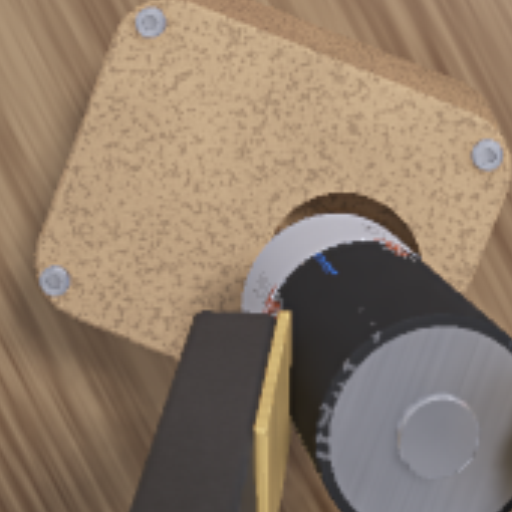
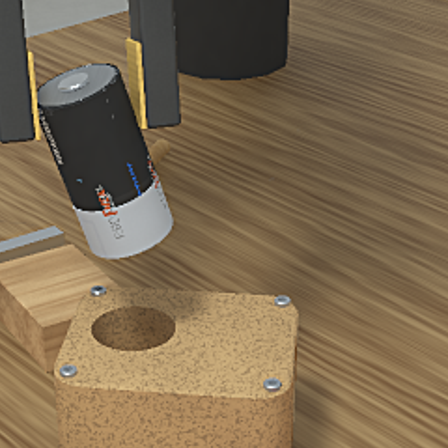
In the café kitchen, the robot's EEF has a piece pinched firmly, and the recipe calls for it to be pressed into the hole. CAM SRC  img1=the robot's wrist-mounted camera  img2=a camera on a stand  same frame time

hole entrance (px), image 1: [343, 270]
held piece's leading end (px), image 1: [331, 302]
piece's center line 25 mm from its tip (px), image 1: [376, 358]
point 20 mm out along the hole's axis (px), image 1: [336, 301]
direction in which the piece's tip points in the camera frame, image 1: [-0.20, -0.10, 0.97]
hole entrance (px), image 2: [133, 328]
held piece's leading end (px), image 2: [131, 234]
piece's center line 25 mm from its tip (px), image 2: [104, 162]
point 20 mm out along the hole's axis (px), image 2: [131, 272]
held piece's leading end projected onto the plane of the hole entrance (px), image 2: [135, 334]
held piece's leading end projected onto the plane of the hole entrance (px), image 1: [345, 247]
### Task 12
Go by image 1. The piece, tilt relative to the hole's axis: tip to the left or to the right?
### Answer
left
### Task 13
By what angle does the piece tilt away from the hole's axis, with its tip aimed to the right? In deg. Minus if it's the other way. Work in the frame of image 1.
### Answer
-16.8
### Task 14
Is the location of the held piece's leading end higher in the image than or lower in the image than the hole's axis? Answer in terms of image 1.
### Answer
higher
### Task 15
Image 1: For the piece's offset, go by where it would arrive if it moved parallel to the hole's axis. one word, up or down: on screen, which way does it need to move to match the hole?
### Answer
down
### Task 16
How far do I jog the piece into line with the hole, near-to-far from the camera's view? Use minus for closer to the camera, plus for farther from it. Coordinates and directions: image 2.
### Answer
+3.9 mm
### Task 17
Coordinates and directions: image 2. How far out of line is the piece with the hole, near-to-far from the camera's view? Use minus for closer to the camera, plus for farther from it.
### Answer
-3.9 mm
